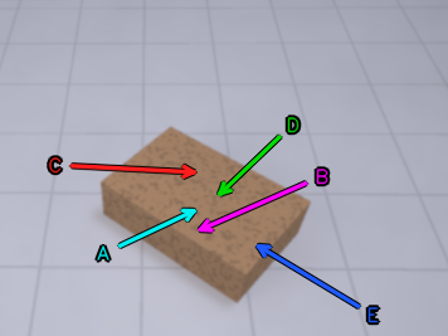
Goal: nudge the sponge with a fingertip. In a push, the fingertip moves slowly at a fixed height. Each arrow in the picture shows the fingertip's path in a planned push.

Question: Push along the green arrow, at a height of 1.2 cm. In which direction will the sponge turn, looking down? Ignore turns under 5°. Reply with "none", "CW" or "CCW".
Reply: none
